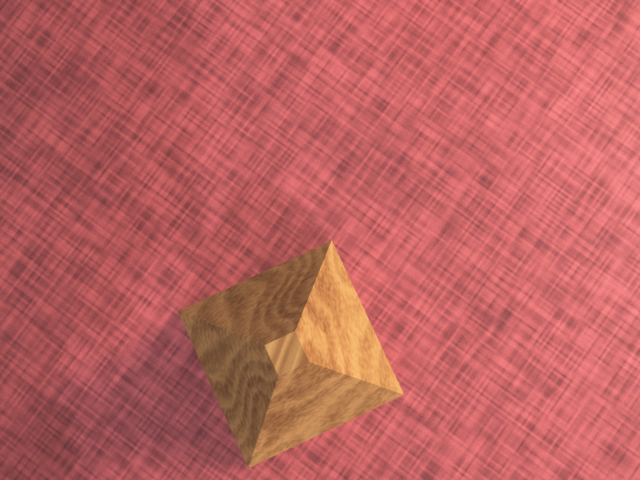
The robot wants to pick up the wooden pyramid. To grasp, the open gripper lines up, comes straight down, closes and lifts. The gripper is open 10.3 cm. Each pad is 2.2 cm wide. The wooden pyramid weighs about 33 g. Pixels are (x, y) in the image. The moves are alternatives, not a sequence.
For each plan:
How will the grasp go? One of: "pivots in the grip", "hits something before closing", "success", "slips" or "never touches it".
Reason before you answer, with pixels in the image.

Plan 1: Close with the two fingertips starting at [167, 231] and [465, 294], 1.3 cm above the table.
Way in: clear.
The fingers overlap it by 1.0 cm from their tips.
They meet a corner or a slope.
That's too steep for friction to hold.
Answer: slips

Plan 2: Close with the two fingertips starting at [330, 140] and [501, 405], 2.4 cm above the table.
Way in: clear.
Between the pads: nothing. They close 2.2 cm to the side of it.
Answer: never touches it
